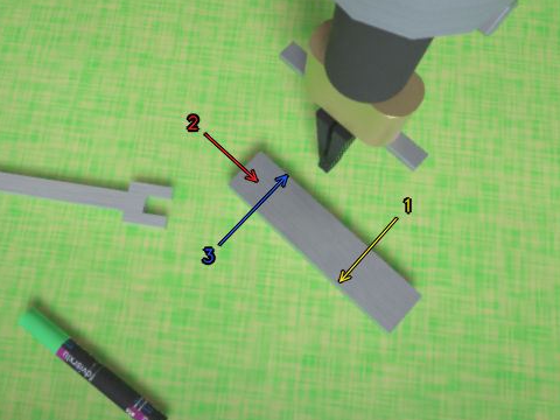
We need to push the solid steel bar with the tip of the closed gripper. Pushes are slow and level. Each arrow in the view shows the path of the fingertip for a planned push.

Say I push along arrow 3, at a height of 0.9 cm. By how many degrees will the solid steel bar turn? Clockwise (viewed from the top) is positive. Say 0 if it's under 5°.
27
